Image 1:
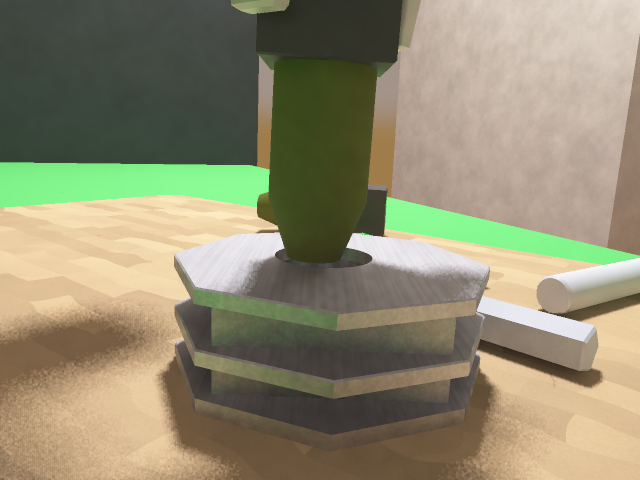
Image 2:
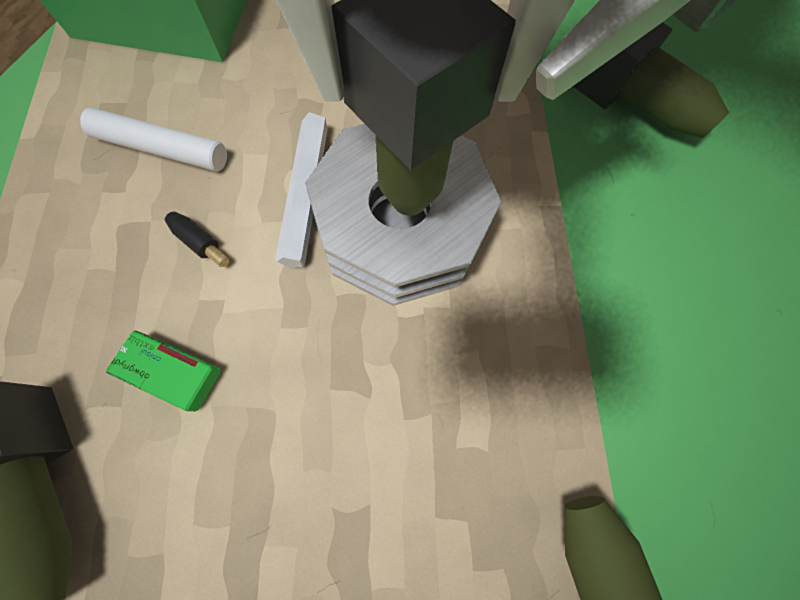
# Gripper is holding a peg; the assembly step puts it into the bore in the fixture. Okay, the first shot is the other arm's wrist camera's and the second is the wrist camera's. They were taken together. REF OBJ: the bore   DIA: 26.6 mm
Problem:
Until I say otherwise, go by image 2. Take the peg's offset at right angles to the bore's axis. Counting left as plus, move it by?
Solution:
3.9 mm
